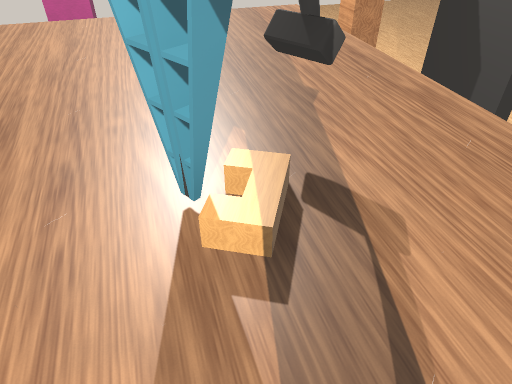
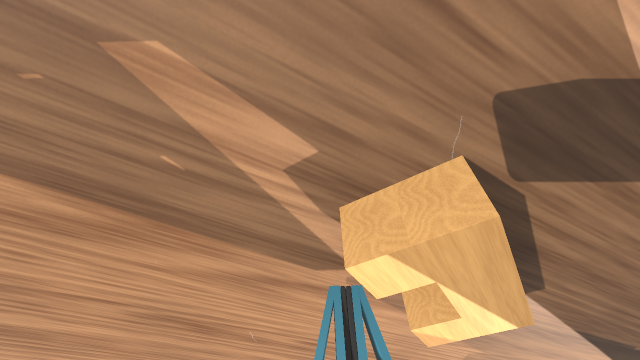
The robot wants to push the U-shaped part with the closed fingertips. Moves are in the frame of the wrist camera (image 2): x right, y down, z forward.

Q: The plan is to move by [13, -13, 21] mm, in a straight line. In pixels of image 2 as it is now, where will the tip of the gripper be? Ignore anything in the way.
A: [369, 245]

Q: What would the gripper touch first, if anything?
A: The table

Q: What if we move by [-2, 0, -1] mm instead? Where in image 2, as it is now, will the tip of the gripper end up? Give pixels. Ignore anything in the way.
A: [340, 289]
